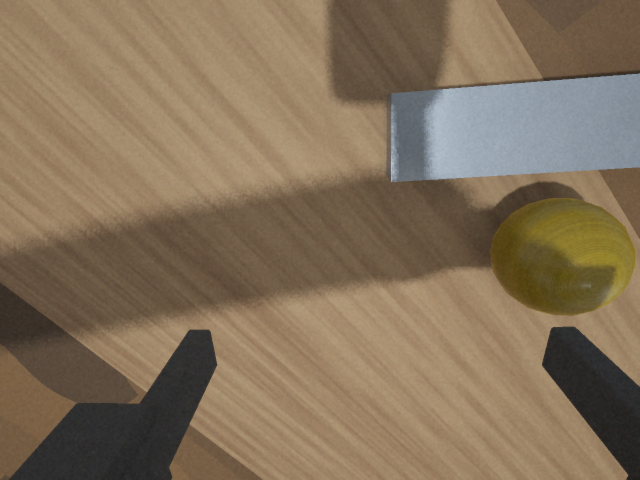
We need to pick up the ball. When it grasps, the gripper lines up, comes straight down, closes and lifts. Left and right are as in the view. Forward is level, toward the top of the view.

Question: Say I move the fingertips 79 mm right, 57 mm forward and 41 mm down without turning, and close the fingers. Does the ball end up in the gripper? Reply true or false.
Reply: false

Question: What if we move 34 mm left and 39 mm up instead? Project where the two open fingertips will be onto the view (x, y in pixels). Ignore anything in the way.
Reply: (17, 453) and (489, 462)

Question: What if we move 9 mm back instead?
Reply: (217, 366) and (538, 367)
